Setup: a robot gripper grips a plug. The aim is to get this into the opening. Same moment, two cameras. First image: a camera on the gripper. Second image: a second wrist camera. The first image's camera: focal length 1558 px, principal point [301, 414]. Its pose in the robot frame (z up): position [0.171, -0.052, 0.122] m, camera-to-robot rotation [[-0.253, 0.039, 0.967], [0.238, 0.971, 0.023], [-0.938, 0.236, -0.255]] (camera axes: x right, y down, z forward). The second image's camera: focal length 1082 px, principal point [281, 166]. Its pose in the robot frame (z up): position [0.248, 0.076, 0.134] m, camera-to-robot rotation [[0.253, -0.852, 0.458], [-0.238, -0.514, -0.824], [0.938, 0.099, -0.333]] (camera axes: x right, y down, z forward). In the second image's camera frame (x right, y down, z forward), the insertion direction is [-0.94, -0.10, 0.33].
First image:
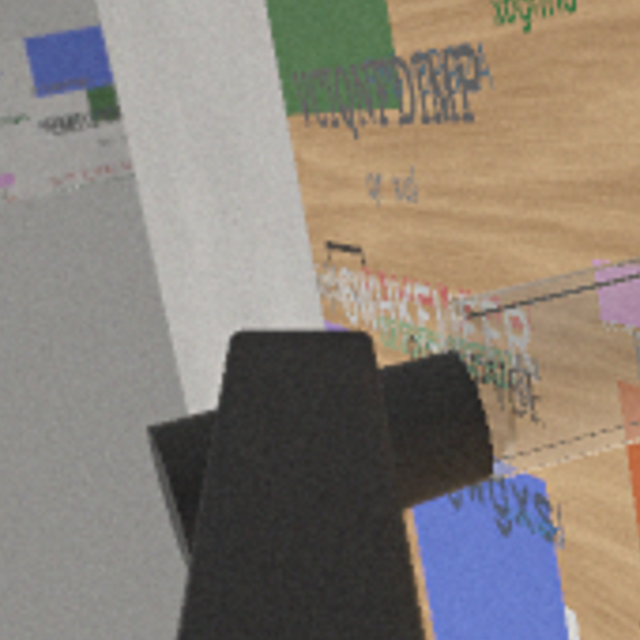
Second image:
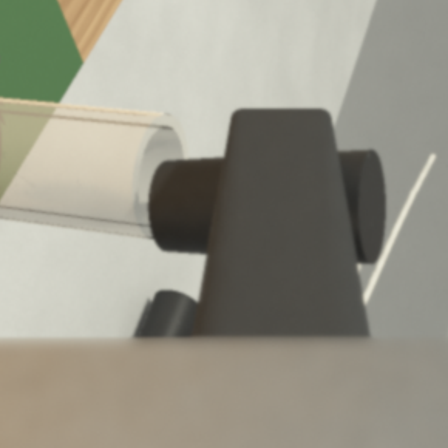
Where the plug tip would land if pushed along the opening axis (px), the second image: [145, 203]
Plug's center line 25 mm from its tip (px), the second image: [344, 206]
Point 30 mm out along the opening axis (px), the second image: [366, 200]

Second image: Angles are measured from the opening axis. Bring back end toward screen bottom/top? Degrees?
Toward screen bottom, 6°

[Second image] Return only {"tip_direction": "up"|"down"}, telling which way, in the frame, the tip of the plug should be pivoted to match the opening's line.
{"tip_direction": "up"}
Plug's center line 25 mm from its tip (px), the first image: [210, 493]
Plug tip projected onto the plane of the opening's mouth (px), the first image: [500, 407]
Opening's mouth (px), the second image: [162, 176]

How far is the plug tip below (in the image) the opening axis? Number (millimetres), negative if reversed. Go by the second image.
3.9
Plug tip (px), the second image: [167, 206]
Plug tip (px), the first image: [467, 415]

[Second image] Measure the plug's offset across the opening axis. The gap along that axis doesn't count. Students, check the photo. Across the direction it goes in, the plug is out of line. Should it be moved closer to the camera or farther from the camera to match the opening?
Farther

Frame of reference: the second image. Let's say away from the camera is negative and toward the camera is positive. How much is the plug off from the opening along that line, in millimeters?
+4.2 mm
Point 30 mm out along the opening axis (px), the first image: [178, 465]
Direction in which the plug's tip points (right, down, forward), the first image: [0.95, -0.28, 0.16]
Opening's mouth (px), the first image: [474, 390]
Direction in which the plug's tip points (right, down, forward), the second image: [-0.95, 0.01, 0.32]

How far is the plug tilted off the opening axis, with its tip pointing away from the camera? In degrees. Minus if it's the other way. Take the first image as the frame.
-6

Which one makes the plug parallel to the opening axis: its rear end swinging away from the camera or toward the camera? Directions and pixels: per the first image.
Toward

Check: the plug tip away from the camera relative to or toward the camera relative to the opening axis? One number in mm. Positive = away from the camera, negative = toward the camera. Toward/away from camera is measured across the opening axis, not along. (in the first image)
-5.3

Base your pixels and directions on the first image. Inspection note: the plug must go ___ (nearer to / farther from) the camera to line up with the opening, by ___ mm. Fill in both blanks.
Farther from, 5.3 mm
